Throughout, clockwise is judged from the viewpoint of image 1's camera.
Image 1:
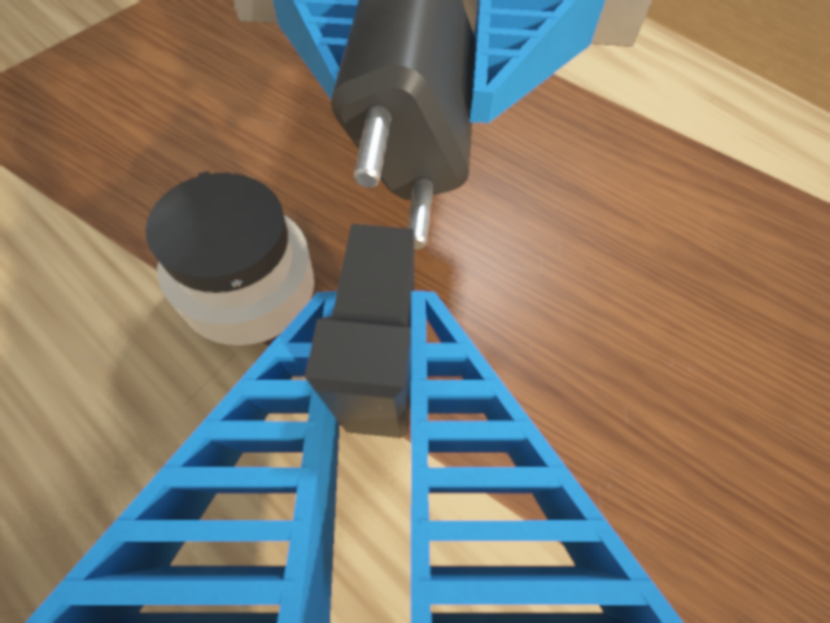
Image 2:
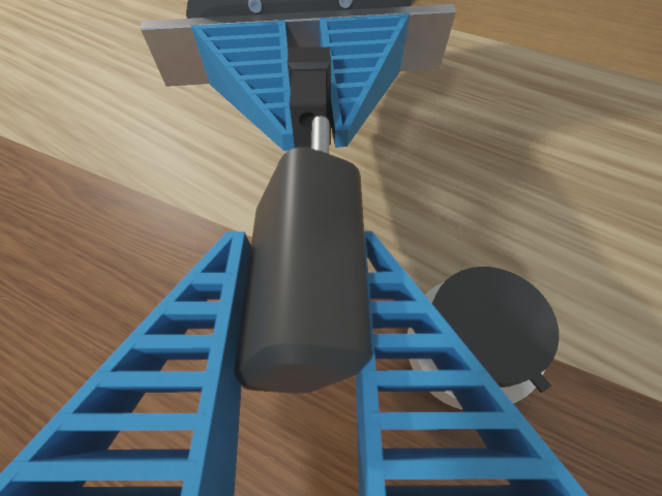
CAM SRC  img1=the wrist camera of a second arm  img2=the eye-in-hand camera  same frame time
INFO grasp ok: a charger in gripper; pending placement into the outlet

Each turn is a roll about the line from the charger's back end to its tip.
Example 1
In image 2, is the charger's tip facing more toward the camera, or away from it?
away
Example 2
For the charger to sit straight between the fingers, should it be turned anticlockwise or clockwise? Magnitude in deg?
clockwise, 26 degrees
